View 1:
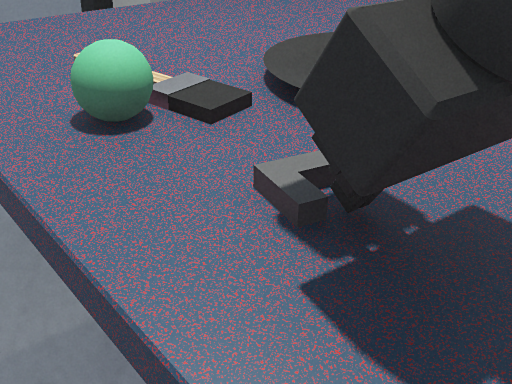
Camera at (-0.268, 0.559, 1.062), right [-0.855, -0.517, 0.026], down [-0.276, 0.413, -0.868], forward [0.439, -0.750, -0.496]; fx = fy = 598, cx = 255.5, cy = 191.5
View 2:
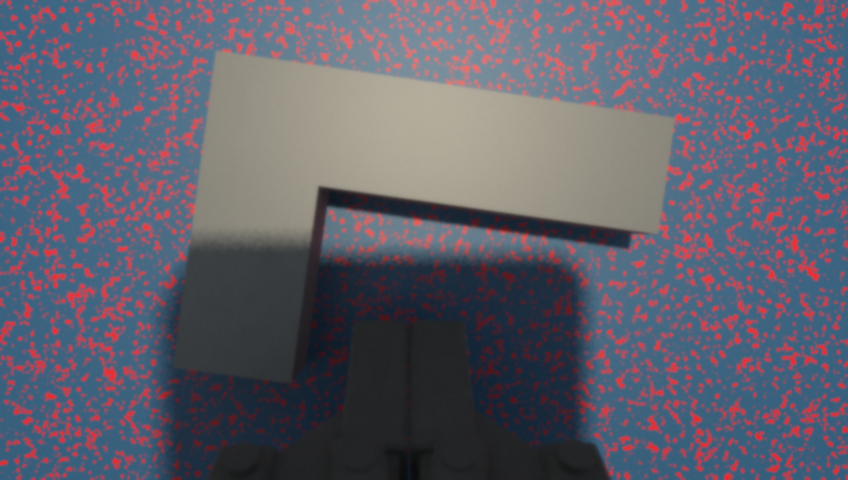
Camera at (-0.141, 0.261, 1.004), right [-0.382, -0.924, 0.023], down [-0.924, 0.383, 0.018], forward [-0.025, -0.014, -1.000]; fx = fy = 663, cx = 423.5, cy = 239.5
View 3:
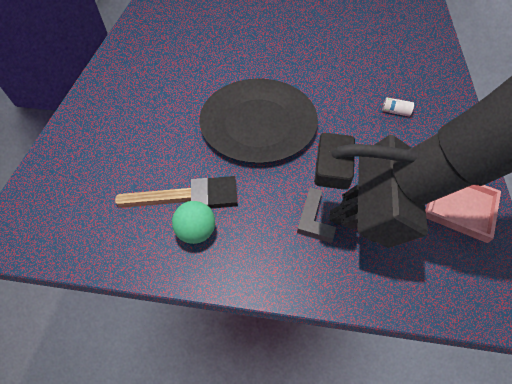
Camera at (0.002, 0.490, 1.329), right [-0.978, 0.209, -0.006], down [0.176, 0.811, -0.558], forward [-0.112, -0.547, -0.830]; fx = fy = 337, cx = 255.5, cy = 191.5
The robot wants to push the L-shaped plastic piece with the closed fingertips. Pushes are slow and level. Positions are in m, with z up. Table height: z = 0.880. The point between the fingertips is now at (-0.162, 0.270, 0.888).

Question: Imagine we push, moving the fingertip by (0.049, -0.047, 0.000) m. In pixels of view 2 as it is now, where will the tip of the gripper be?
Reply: (551, 0)

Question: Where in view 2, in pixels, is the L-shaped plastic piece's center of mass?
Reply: (382, 186)

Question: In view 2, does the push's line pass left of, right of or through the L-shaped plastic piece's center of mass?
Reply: Right of it

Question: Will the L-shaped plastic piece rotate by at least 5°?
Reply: Yes.
